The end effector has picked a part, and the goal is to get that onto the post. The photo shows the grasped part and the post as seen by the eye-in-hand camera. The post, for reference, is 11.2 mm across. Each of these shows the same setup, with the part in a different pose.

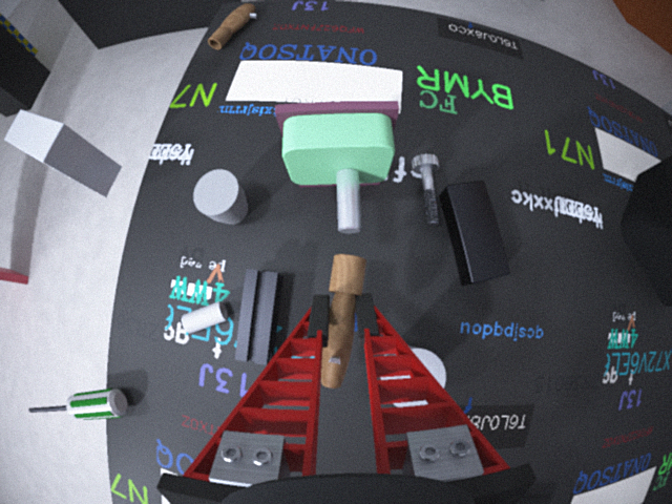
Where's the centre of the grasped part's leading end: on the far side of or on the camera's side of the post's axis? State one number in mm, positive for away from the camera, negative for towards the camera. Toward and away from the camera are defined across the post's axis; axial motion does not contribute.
10.3
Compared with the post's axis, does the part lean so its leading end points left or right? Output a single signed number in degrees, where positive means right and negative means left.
9.9
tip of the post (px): (349, 230)

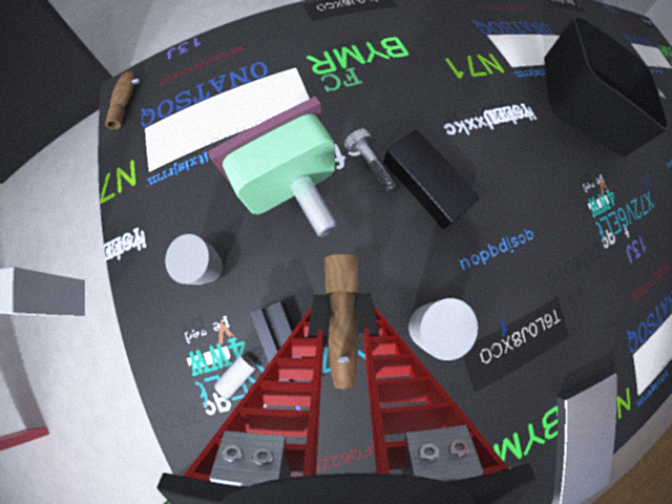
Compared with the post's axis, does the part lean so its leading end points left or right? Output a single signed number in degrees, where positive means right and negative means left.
27.6
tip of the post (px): (328, 231)
